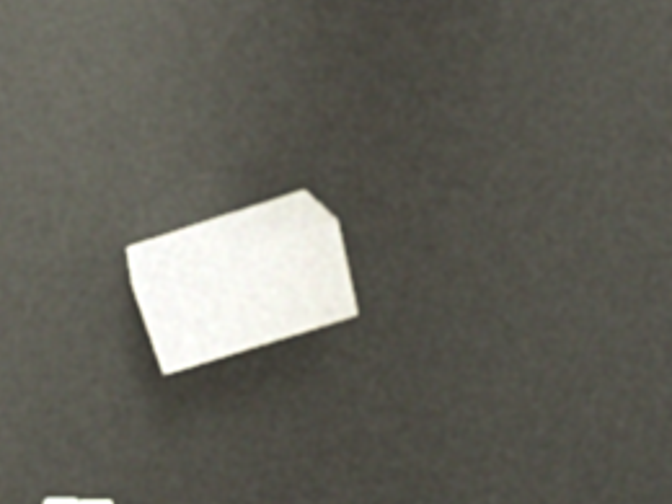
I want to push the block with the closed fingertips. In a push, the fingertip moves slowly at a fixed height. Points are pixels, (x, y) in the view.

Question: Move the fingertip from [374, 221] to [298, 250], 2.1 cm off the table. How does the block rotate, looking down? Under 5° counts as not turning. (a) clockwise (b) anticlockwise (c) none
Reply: c
